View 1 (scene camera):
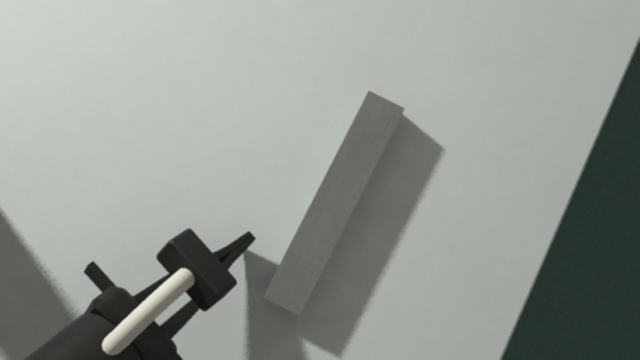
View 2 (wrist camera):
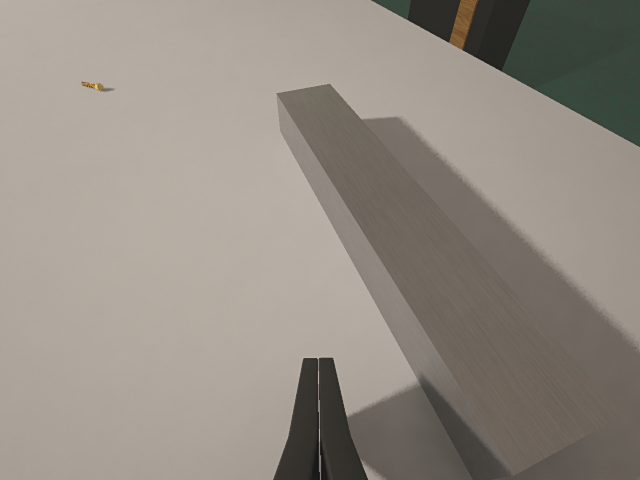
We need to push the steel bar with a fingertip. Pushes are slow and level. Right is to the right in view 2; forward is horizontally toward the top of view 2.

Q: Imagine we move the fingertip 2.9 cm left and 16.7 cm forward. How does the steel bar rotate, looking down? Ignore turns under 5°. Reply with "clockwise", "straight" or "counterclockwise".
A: straight

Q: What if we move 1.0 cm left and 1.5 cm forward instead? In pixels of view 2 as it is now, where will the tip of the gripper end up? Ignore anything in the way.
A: [287, 340]
